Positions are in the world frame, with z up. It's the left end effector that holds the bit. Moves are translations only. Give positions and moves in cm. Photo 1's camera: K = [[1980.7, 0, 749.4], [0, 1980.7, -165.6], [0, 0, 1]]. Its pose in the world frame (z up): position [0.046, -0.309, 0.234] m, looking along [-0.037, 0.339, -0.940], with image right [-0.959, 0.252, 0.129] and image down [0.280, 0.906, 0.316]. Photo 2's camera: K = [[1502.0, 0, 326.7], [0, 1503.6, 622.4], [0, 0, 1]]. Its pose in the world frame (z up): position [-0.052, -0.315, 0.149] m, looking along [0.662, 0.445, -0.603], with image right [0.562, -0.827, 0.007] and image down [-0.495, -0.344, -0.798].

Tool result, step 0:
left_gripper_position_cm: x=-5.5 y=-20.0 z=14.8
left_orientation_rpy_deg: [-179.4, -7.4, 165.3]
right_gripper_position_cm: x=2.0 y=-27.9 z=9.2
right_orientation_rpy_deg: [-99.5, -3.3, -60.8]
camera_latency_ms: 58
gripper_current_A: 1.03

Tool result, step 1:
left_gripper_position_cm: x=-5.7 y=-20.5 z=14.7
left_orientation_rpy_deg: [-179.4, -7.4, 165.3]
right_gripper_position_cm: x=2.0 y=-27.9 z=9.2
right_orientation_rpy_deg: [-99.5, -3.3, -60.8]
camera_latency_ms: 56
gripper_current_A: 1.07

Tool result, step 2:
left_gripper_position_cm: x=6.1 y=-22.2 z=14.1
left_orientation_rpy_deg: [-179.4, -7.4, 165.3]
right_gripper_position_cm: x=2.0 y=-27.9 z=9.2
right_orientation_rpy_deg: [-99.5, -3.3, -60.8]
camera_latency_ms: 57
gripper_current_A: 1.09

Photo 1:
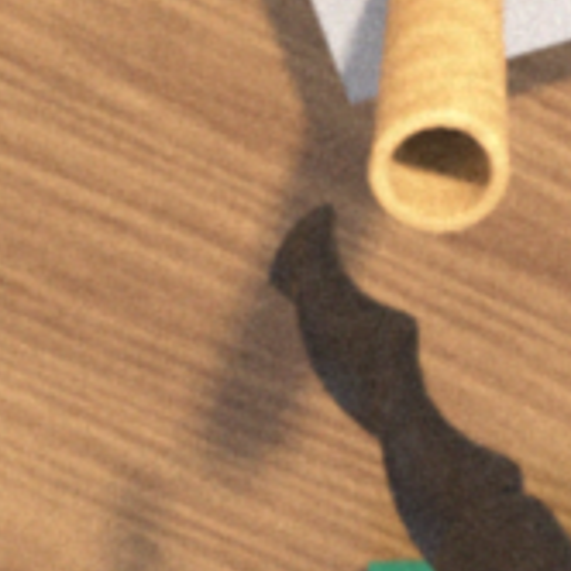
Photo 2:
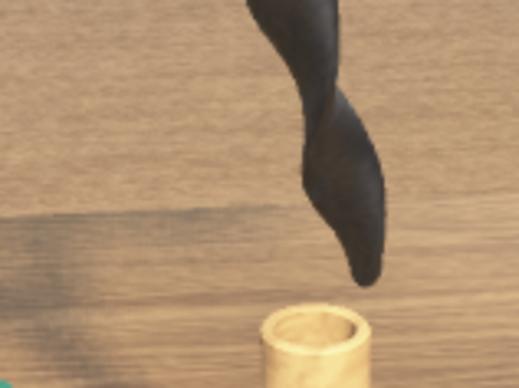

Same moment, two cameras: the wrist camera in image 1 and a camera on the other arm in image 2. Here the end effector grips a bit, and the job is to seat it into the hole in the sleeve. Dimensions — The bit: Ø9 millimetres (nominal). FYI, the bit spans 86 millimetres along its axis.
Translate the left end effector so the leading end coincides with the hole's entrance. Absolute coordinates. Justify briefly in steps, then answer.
Now at x=6.1 y=-22.2 z=14.1
Move by x=-1.3 y=-0.2 z=-0.2
x: 6.1 - 1.3 = 4.8
y: -22.2 - 0.2 = -22.4
z: 14.1 - 0.2 = 13.9
Answer: x=4.8 y=-22.4 z=13.9
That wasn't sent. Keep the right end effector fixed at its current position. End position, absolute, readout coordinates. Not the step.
x=2.0 y=-27.9 z=9.2
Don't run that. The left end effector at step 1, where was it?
x=-5.7 y=-20.5 z=14.7
